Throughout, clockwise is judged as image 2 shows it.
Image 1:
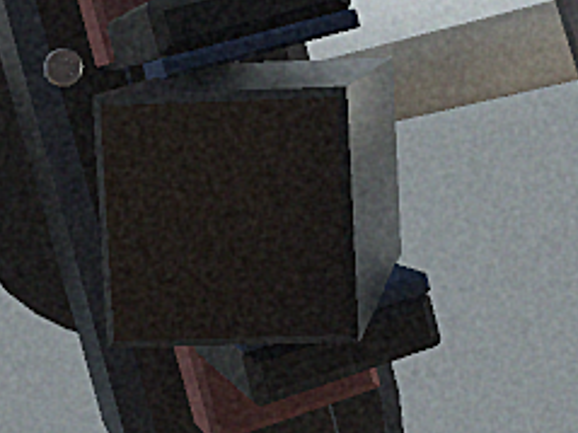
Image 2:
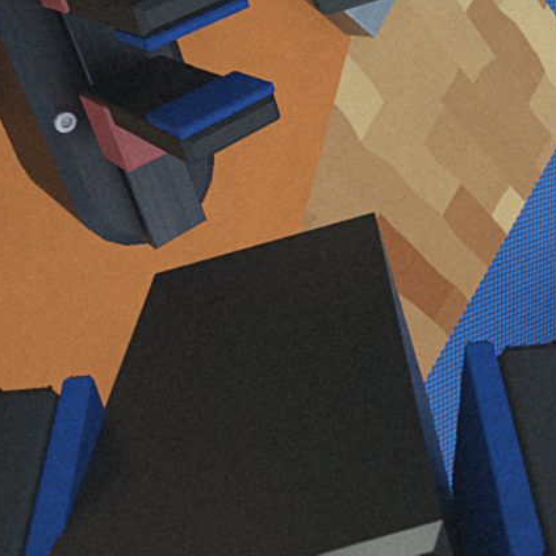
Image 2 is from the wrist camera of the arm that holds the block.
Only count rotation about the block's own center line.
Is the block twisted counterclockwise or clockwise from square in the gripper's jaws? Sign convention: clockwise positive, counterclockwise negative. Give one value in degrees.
-12.2
